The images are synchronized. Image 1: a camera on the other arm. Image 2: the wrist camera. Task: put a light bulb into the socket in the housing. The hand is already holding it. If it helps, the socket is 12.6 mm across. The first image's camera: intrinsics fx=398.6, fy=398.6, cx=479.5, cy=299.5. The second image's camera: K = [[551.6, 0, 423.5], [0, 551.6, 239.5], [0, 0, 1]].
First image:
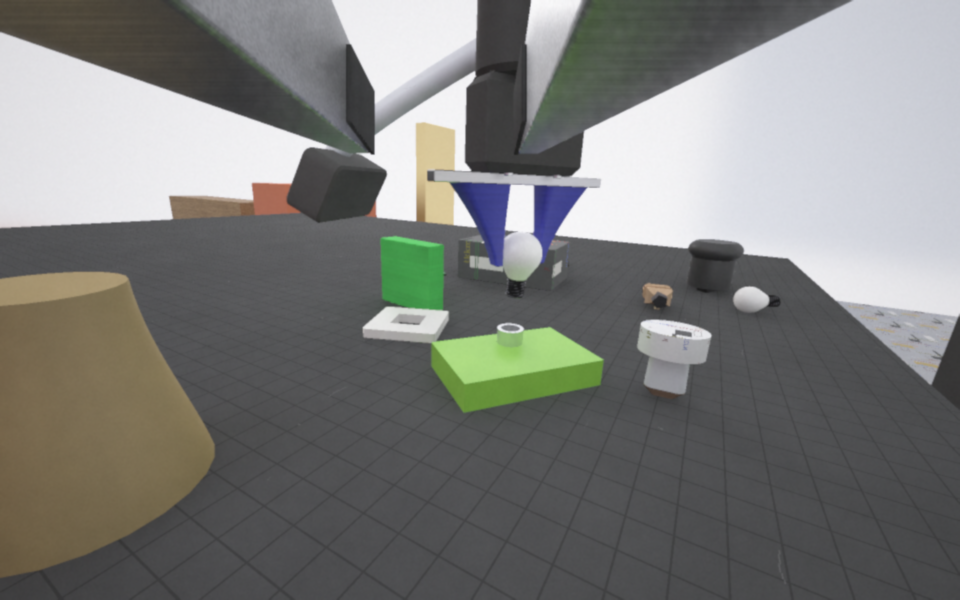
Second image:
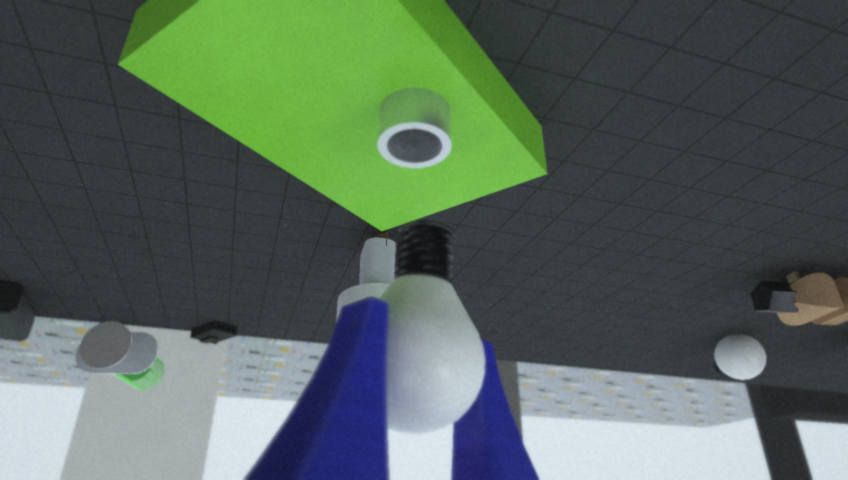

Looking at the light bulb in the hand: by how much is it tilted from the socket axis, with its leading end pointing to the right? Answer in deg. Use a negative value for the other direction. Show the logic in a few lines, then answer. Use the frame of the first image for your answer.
Leading end at (514, 295)
30 mm back along its center line: (520, 249)
If it were straight, that would be at (517, 247)
The difference has a component of 3.4 px to the right
At about 1.65 px/mm, that's 3.4 / 1.65 = 2.1 mm
Its rear end leans asin(2.1 / 30) = 4° that way, so its leading end points to the left
Answer: -4

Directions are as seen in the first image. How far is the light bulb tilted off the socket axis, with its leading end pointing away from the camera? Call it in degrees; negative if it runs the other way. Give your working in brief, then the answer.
If it were straight, the light bulb would be seen about 75° from end-on
It's seen about 69° from end-on
Its rear end leans 75 - 69 = 6° nearer to the camera, so its leading end points further from the camera
Answer: +6

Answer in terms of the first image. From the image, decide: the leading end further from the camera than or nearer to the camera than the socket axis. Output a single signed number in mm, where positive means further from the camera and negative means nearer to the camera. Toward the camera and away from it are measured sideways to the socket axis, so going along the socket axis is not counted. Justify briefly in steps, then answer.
The first image: leading end at (514, 295), socket at (510, 328)
The second image: leading end at (427, 230), socket at (414, 146)
Let g be the gap along the axis, d the offset away from the first image's camera, and s the offset to the right in the first image
s ≈ 1.2 mm
In the first image it looks 20.8 mm out along the axis: 0.94 g + 0.34 d = 20.8
In the second image it looks 2.8 mm across the axis (right is positive): 0.99 d + 0.12 s = 2.8
Solving: g = 21.2 mm, d = 2.7 mm
Answer: +2.7
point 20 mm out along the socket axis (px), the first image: (512, 298)
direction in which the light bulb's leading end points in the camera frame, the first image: [-0.10, 0.92, 0.37]
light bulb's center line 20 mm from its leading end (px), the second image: (419, 324)
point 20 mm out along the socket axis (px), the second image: (413, 223)
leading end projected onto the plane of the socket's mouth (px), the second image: (427, 149)
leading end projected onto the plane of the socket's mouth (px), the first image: (512, 326)

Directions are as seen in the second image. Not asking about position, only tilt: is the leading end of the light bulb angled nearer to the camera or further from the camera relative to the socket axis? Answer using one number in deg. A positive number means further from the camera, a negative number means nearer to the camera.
-4
